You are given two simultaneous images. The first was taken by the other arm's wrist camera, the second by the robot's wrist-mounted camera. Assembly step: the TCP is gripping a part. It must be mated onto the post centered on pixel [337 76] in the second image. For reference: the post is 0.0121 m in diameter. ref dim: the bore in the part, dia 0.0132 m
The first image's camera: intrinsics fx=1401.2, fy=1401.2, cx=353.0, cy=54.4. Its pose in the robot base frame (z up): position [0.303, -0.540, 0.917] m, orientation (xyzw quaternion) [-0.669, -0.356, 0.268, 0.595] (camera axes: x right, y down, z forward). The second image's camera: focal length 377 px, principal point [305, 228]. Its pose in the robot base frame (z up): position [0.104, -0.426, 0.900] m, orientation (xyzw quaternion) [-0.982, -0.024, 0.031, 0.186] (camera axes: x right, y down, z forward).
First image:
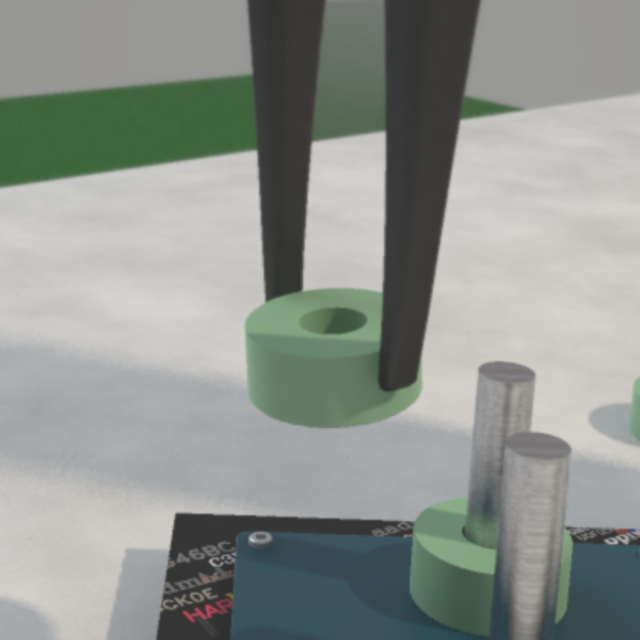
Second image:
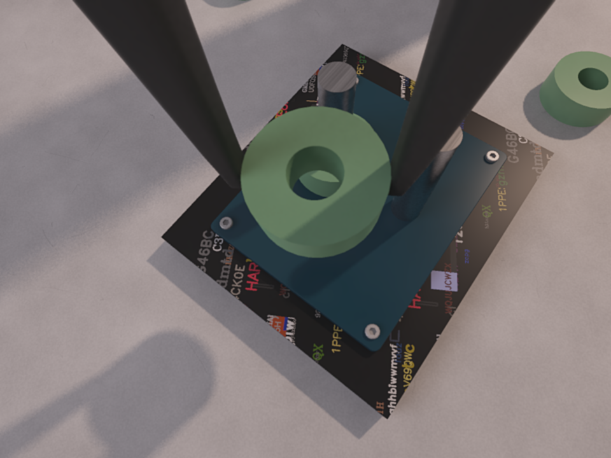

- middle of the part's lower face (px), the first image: [335, 387]
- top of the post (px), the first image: [506, 372]
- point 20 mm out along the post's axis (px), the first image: [514, 279]
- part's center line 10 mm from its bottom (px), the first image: [333, 339]
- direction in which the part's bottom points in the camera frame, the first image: [0.03, 0.98, 0.21]
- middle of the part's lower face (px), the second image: [317, 194]
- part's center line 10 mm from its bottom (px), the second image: [315, 179]
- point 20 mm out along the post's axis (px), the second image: [339, 19]
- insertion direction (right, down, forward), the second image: [0.05, 0.37, 0.93]
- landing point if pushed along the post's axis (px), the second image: [317, 199]
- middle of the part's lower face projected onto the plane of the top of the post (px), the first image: [334, 403]
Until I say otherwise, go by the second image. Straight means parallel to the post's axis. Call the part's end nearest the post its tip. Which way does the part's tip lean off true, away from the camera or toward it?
Away
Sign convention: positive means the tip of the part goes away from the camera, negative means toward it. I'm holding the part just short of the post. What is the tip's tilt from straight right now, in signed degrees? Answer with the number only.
6
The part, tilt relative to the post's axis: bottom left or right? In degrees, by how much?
1° right
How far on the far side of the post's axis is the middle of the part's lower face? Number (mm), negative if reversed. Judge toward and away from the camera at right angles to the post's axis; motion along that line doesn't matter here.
-41.8
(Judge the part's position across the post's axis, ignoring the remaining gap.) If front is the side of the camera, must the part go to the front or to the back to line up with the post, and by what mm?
To the back, 41.8 mm.
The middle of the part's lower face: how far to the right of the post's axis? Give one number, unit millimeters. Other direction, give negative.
-5.4
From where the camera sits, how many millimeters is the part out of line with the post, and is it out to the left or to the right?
5.4 mm, to the left
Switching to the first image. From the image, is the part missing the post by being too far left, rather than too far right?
Yes
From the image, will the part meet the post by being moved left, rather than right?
No
